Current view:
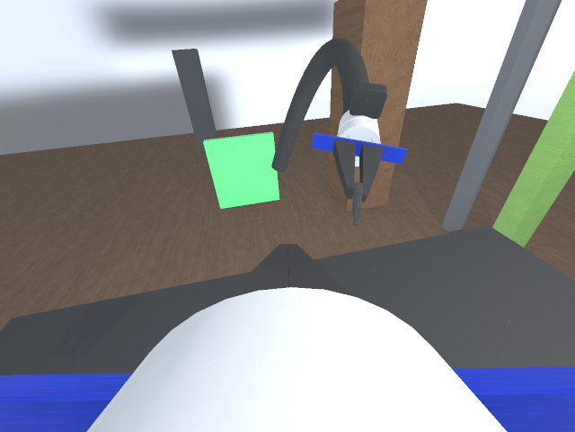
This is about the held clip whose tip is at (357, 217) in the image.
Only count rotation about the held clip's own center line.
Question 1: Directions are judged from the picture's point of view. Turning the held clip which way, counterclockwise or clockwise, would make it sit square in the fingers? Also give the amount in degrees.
clockwise, 9.0 deg
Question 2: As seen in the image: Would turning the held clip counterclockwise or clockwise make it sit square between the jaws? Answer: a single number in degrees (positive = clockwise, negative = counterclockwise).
9.0
